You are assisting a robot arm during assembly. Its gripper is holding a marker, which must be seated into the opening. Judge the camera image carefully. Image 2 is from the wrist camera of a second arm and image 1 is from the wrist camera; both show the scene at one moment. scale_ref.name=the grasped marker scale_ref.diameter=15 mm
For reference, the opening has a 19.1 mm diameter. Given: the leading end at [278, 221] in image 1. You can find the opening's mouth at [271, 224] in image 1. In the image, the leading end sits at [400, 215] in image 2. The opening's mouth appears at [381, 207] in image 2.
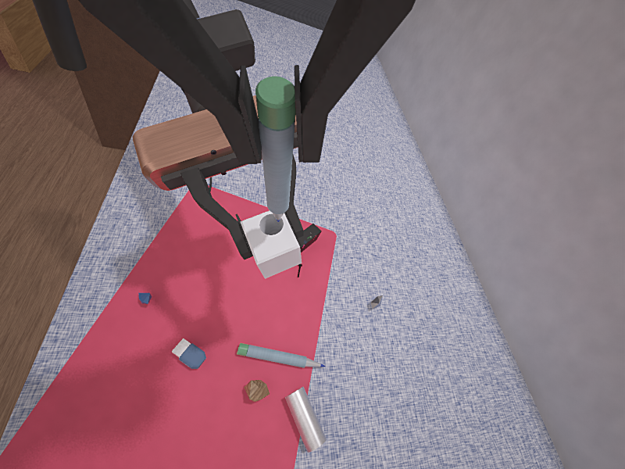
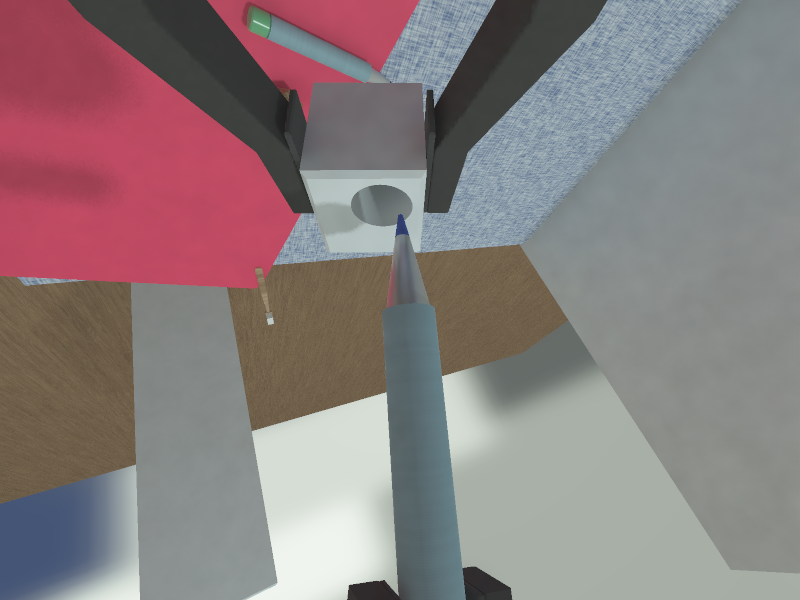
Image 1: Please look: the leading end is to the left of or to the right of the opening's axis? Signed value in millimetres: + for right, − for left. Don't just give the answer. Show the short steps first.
Leading end at [278, 221], opening at [271, 224]
Gap along the axis ≈ 2.6 mm
Pushed straight in, it lands at [278, 222]
Its miss has a component of 7.4 px right
Scale that way ≈ 1.26 px/mm
Offset = 7.4 / 1.26 = 5.9 mm
Answer: +5.9

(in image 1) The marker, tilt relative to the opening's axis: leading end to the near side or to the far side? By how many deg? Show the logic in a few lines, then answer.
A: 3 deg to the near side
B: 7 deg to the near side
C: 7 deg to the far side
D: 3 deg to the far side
Leading end at [278, 221]
50 mm back along its center line: [277, 191]
If it were straight, that would be at [269, 183]
The difference has a component of 8.5 px to the near side
At about 1.34 px/mm, that's 8.5 / 1.34 = 6.3 mm
Its back end leans asin(6.3 / 50) = 7° that way, so its leading end points to the far side
Answer: C

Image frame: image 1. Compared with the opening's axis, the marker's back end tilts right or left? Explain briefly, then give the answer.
Leading end at [278, 221]
50 mm back along its center line: [277, 191]
If it were straight, that would be at [269, 183]
The difference has a component of 6.6 px right
At about 1.62 px/mm, that's 6.6 / 1.62 = 4.1 mm
Its back end leans asin(4.1 / 50) = 5° that way, so its leading end points left
Answer: right
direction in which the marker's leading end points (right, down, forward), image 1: [-0.13, 0.32, 0.94]
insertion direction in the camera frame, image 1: [-0.02, 0.42, 0.91]
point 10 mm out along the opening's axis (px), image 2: [381, 233]
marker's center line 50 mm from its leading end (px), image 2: [414, 379]
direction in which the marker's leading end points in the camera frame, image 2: [-0.08, -0.95, 0.30]
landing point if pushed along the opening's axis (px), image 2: [400, 208]

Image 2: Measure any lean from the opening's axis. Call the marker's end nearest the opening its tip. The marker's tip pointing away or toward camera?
toward
